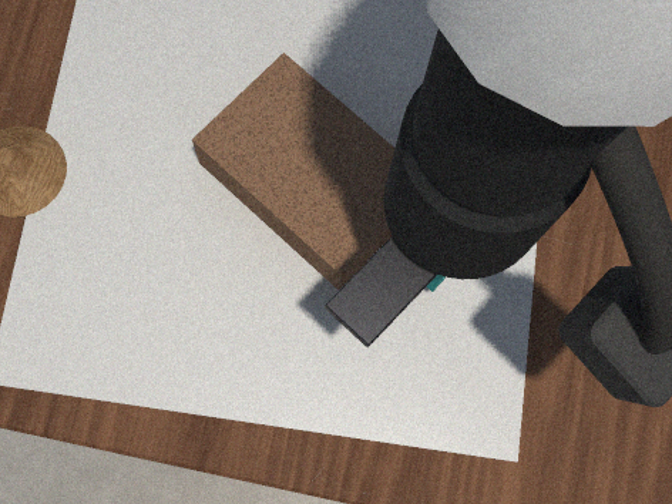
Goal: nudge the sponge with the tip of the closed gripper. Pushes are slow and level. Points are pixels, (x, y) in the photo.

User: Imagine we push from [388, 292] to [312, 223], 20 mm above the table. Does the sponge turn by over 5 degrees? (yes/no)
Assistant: yes
